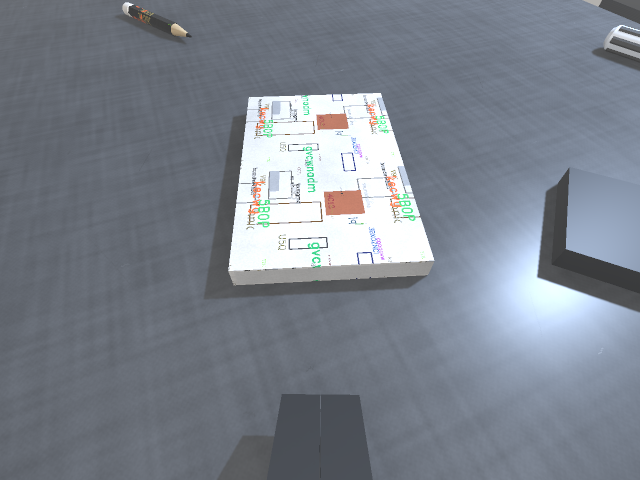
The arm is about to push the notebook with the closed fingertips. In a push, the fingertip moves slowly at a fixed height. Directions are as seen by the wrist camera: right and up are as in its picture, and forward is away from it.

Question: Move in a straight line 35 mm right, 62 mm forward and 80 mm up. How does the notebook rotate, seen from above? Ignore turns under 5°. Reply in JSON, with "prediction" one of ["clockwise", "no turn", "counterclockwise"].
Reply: {"prediction": "counterclockwise"}
